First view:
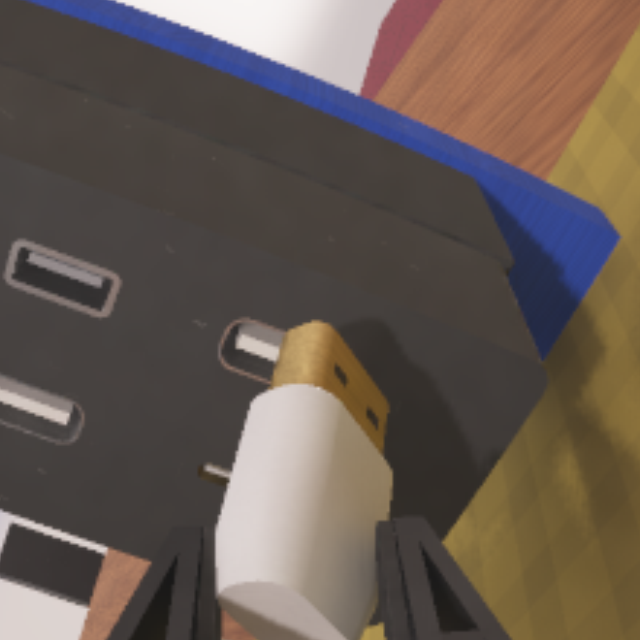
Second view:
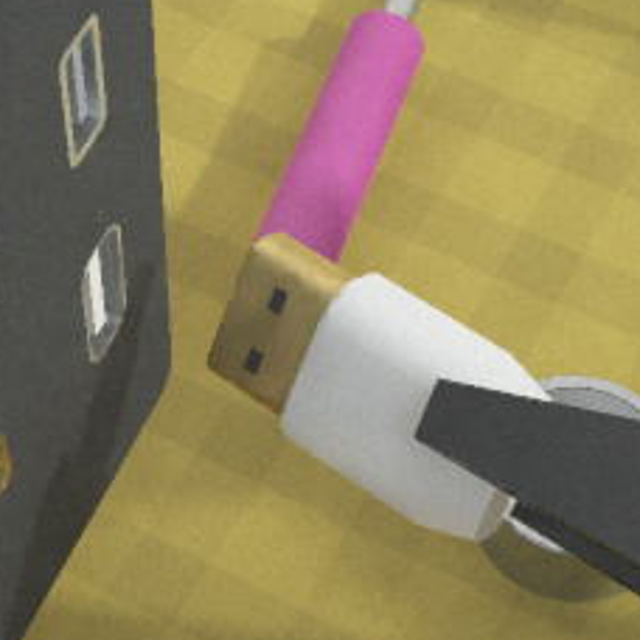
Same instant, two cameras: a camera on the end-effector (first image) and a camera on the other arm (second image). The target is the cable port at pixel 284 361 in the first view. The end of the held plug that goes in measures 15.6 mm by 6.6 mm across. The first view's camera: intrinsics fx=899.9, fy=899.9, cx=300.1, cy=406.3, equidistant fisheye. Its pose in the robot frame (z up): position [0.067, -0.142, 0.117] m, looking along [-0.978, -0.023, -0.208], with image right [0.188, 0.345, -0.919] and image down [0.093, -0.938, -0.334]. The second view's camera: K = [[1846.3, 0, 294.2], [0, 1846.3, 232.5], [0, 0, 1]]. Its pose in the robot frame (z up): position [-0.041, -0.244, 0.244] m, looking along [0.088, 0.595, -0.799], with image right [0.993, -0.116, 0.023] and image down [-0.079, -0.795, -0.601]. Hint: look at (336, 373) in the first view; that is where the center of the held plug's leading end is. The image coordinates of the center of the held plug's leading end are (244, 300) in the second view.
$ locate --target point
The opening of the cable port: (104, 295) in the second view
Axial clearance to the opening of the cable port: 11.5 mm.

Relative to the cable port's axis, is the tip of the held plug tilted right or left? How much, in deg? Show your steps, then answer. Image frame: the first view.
Tip at (336, 373)
30 mm back along its center line: (292, 603)
If it were straight, that would be at (344, 559)
The difference has a component of 50.8 px left
At about 11.49 px/mm, that's 50.8 / 11.49 = 4.4 mm
Its rear end leans asin(4.4 / 30) = 8° that way, so its tip points right
Answer: 8° right
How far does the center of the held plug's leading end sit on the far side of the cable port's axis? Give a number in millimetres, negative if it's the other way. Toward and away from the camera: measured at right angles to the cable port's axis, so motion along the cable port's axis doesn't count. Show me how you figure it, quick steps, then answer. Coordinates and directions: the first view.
The first view: tip at (336, 373), cable port at (284, 361)
The second view: tip at (244, 300), cable port at (104, 295)
Let g be the gap along the axis, d the offset away from the first view's camera, and s the offset to the right in the first view
s ≈ 6.1 mm
In the first view it looks 1.0 mm out along the axis: 0.51 g + 0.86 d - 0.05 s = 1.0
In the second view it looks 13.1 mm out along the axis: 0.95 g - 0.04 d + 0.3 s = 13.1
Solving: g = 11.6 mm, d = -5.4 mm
Answer: -5.4
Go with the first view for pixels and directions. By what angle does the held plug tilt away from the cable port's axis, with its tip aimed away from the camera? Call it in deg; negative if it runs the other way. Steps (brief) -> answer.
If it were straight, the held plug would be seen about 32° from end-on
It's seen about 44° from end-on
Its rear end leans 44 - 32 = 12° away from the camera, so its tip points toward the camera
Answer: -12
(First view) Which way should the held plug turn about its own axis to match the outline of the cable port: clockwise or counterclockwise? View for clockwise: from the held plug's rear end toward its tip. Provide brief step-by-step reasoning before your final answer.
Across its tip, its midline runs from (312, 381) to (362, 364)
Matched to the cable port, that would run from (325, 391) to (348, 354)
So it's rolled about 36° clockwise
Answer: counterclockwise
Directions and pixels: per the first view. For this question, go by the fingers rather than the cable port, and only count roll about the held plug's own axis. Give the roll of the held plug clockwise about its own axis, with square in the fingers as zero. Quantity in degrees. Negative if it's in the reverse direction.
-31
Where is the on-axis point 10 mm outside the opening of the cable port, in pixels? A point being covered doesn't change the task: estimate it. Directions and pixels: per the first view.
(282, 405)
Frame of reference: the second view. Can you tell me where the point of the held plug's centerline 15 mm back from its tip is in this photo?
(364, 377)
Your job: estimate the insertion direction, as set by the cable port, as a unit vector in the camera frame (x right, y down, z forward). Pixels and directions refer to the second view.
[-0.92, -0.33, 0.22]
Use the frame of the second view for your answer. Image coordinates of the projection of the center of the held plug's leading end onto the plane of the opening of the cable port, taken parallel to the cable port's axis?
(139, 261)
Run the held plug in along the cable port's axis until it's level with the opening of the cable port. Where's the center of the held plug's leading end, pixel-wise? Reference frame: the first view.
(334, 323)
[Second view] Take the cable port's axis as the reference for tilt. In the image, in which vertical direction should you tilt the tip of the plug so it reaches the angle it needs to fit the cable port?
Down
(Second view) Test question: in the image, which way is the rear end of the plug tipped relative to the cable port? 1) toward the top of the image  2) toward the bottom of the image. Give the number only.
2
